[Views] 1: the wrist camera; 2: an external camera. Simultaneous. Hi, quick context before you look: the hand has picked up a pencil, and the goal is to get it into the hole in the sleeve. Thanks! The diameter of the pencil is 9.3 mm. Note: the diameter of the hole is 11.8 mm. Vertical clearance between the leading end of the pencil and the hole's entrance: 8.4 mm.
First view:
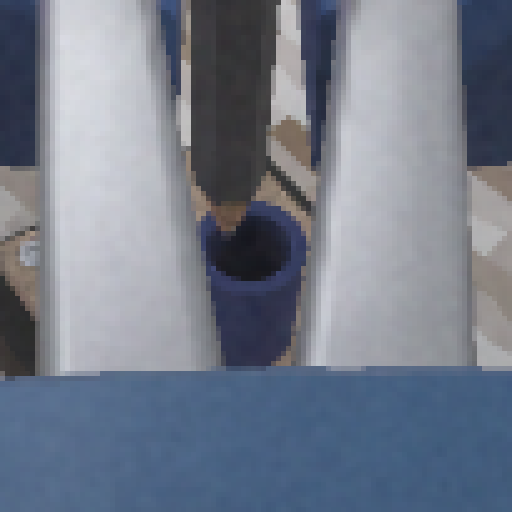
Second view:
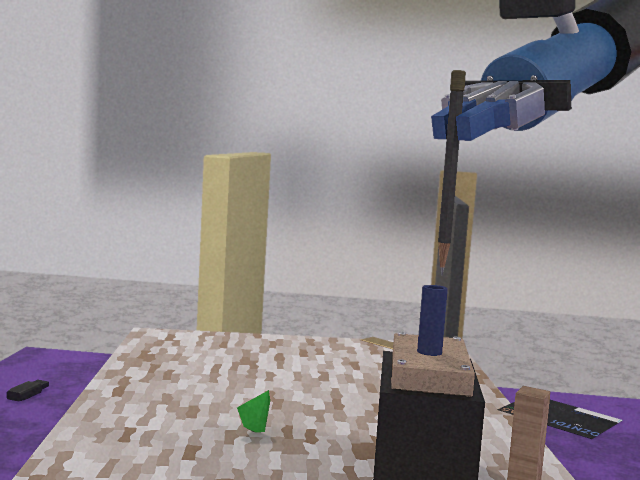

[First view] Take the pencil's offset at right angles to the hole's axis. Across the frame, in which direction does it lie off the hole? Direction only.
left
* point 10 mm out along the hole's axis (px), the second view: (436, 272)
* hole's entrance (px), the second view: (435, 287)
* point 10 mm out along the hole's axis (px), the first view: (250, 222)
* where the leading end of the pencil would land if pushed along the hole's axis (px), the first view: (226, 256)
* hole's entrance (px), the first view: (249, 246)
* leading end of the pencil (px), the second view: (441, 275)
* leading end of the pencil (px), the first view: (227, 236)

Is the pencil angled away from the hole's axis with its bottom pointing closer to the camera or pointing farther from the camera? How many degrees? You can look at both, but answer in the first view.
0 degrees
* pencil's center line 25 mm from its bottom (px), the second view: (444, 238)
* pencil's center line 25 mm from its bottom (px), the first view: (229, 169)

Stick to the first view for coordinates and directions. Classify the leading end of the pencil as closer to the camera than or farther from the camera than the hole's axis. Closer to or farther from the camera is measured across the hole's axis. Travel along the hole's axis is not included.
closer

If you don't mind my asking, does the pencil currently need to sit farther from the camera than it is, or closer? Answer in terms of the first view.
farther
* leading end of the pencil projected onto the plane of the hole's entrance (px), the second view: (440, 287)
